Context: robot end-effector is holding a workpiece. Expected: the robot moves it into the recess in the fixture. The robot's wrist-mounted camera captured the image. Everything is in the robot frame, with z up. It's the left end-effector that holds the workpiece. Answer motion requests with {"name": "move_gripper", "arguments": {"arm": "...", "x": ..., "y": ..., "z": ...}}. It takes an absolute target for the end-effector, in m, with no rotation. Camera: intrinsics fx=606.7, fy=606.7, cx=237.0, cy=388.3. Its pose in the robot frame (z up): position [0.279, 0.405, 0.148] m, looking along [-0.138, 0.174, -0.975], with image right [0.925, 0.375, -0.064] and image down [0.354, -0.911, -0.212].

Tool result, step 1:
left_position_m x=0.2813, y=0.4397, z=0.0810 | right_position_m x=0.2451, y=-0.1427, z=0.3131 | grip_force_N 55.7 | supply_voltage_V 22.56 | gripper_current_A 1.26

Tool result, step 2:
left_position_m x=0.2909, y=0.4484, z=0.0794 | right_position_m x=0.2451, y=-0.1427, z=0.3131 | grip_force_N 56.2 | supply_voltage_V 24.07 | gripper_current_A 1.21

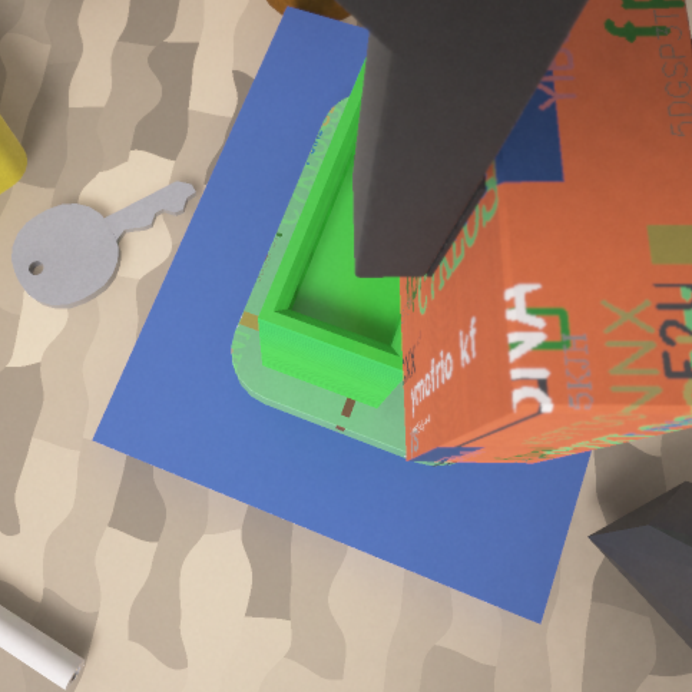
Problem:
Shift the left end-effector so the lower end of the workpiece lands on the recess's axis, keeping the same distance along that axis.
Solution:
{"name": "move_gripper", "arguments": {"arm": "left", "x": 0.2766, "y": 0.4684, "z": 0.0794}}
